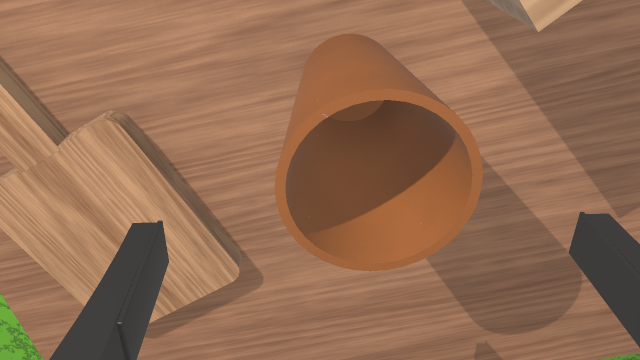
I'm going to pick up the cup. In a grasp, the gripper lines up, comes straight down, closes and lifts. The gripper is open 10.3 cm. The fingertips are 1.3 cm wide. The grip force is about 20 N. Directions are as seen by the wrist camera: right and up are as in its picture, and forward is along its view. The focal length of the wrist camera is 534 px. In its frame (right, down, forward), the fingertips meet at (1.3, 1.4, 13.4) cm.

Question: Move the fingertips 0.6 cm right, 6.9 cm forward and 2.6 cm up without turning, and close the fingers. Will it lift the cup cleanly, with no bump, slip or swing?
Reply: Yes
